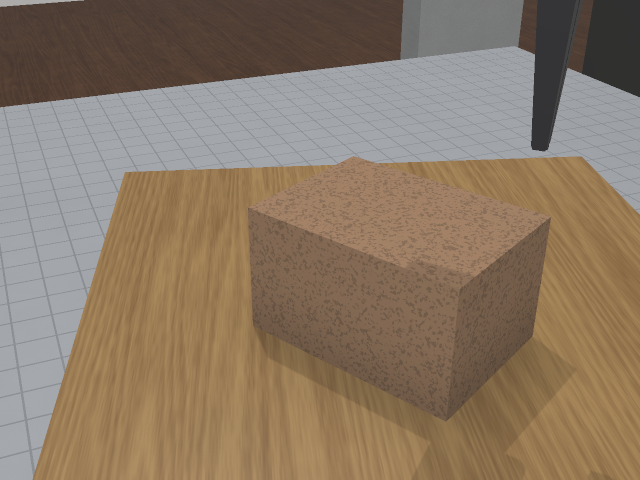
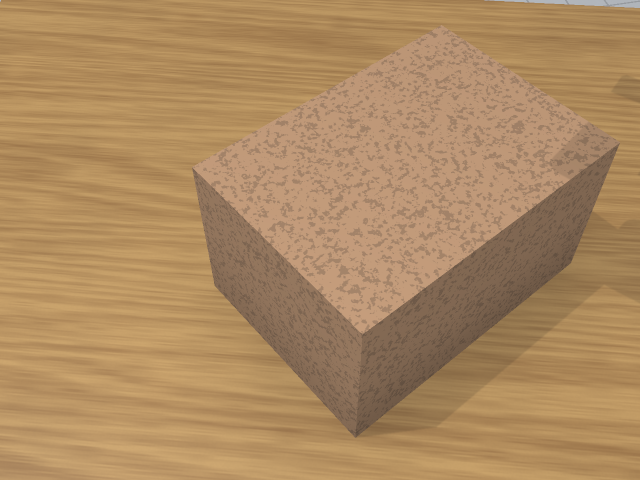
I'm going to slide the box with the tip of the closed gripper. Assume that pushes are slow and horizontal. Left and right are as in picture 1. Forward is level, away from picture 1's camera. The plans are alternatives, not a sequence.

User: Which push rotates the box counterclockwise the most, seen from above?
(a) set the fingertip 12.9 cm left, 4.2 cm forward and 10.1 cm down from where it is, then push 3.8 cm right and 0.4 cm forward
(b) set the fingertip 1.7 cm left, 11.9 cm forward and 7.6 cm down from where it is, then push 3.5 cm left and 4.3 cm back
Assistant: (b)

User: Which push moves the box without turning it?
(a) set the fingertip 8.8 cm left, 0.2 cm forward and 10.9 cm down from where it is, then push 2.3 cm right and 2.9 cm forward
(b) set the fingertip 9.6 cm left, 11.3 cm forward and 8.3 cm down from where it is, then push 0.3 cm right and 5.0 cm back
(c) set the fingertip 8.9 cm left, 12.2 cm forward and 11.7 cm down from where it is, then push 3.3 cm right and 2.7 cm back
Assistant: (a)

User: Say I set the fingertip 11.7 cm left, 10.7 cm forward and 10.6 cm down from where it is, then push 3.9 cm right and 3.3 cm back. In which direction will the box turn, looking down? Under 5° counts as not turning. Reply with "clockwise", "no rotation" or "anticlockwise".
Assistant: no rotation

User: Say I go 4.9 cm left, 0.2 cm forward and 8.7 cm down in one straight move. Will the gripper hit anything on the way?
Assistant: Yes.

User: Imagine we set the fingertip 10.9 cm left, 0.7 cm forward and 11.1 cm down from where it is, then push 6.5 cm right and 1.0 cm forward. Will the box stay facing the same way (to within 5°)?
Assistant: No

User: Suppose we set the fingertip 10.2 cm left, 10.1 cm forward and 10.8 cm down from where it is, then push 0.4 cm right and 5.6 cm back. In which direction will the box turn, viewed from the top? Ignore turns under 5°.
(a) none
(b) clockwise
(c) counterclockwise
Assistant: c
